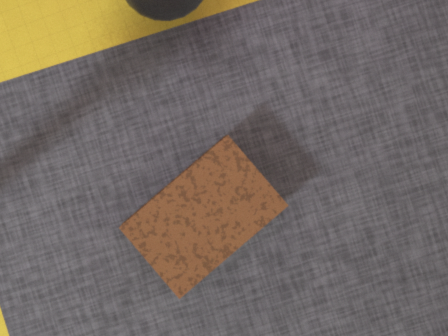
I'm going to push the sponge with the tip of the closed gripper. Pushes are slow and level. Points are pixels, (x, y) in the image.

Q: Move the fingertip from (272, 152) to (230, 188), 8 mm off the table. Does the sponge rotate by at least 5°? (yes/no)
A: no
